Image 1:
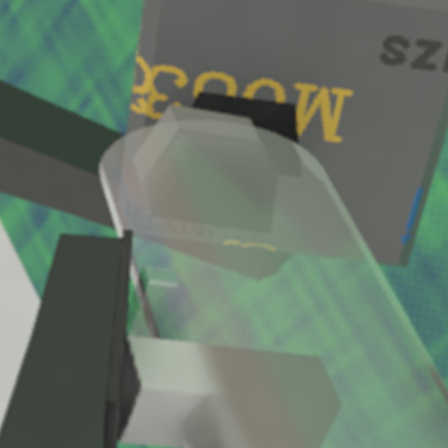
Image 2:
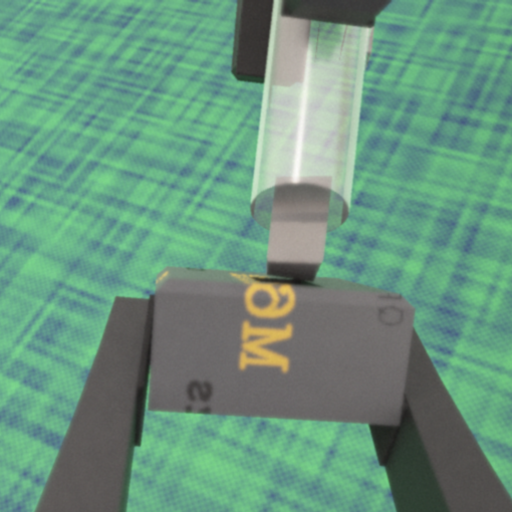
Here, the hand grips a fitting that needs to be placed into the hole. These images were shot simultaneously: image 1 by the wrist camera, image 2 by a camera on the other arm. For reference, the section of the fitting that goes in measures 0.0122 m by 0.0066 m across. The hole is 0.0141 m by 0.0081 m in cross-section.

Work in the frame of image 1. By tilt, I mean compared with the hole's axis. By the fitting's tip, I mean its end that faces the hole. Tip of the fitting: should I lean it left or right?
Right.

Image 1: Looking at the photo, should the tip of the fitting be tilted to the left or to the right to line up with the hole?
To the right.

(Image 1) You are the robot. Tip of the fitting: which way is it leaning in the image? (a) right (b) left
b

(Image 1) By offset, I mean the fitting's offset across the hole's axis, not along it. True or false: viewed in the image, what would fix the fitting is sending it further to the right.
True

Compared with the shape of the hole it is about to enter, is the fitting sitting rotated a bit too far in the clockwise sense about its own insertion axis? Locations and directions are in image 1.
Yes

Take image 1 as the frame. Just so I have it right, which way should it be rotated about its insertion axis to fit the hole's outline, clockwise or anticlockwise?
Anticlockwise

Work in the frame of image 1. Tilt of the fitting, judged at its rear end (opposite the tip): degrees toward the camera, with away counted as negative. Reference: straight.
-6°

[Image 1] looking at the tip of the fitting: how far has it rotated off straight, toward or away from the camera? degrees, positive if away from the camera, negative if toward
-6°
